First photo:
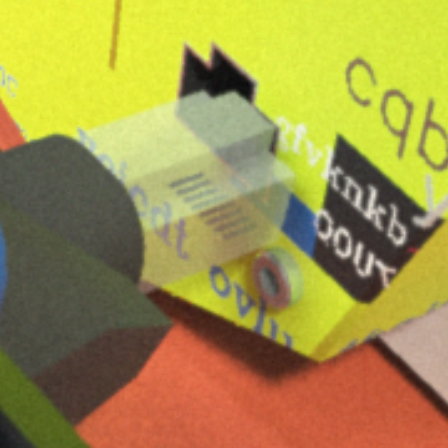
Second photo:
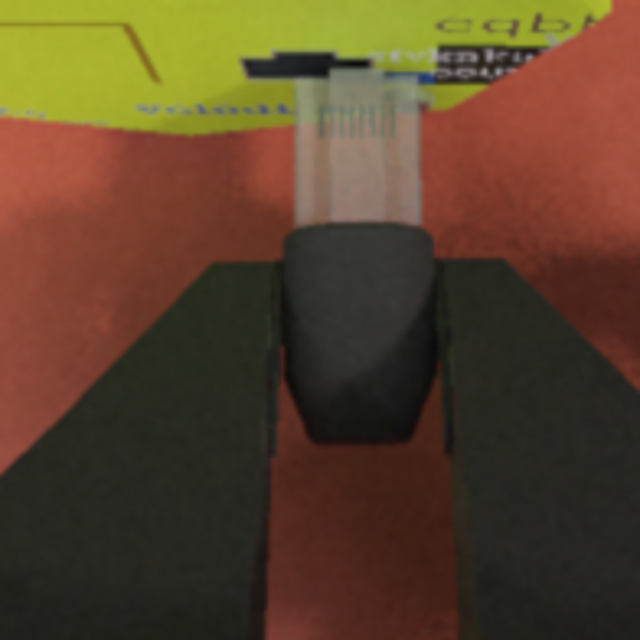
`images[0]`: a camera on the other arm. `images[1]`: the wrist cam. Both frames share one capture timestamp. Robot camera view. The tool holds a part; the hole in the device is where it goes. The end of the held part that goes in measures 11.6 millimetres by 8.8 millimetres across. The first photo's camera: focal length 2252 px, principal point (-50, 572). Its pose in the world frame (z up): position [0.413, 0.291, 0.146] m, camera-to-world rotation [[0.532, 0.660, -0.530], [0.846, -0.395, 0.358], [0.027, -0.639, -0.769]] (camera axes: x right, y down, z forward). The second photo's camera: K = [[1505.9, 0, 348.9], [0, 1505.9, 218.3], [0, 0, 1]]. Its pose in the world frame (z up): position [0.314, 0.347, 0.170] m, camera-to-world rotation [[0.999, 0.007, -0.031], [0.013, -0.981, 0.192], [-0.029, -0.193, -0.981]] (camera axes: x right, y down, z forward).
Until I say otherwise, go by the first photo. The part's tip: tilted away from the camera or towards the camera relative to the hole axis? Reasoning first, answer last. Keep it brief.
Tip at (243, 164)
10 mm back along its center line: (142, 201)
If it were straight, that would be at (139, 207)
The difference has a component of 4.5 px towards the camera
At about 6.36 px/mm, that's 4.5 / 6.36 = 0.7 mm
Its back end leans asin(0.7 / 10) = 4° that way, so its tip points away from the camera
Final answer: Away
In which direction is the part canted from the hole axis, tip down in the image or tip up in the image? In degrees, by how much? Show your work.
Tip at (243, 164)
10 mm back along its center line: (142, 201)
If it were straight, that would be at (139, 207)
The difference has a component of 4.3 px up in the image
At about 13.07 px/mm, that's 4.3 / 13.07 = 0.3 mm
Its back end leans asin(0.3 / 10) = 2° that way, so its tip points down in the image
Final answer: Down, 2 degrees
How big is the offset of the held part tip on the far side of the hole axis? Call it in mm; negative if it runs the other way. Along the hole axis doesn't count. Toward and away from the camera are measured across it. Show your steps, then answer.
The first photo: tip at (243, 164), hole at (225, 122)
The second photo: tip at (356, 87), hole at (307, 68)
Let g be the gap along the axis, d the offset away from the first photo's camera, and s the offset downward in the first photo
s ≈ 3.6 mm
In the first photo it looks -0.1 mm out along the axis: 0.85 g + 0.53 d - 0.01 s = -0.1
In the second photo it looks 4.8 mm across the axis (right is positive): -0.63 d + 0.78 s = 4.8
Solving: g = 1.9 mm, d = -3.2 mm
Final answer: -3.2
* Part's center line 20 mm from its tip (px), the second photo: (358, 290)
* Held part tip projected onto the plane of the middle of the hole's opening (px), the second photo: (356, 69)
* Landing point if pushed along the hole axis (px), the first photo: (261, 157)
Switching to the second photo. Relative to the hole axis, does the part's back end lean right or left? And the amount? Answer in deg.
Right, 1 degree
